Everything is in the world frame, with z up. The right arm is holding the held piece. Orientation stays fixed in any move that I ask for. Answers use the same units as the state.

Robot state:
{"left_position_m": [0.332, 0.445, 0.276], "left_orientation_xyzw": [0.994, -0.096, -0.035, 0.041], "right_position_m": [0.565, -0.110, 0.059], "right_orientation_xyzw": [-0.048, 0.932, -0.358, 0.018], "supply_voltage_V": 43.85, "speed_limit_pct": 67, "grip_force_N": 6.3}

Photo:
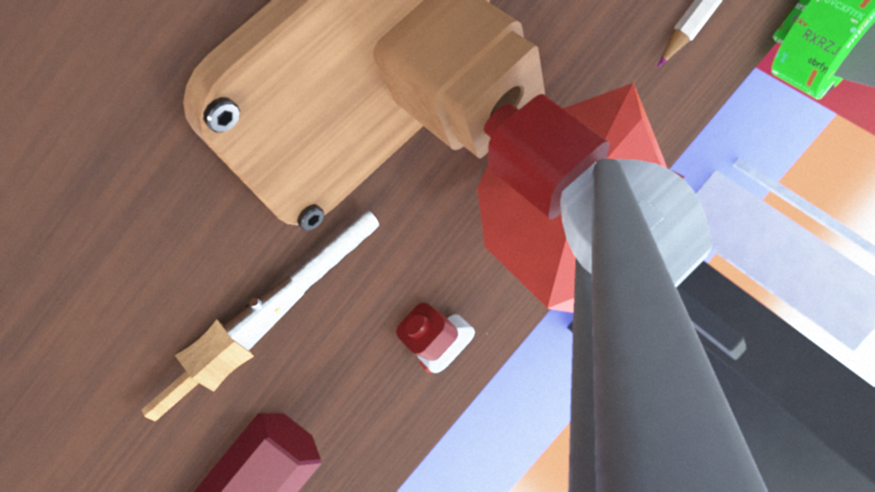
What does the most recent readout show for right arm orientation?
[-0.048, 0.932, -0.358, 0.018]
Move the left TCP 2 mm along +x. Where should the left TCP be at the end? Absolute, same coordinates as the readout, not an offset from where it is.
[0.334, 0.445, 0.276]
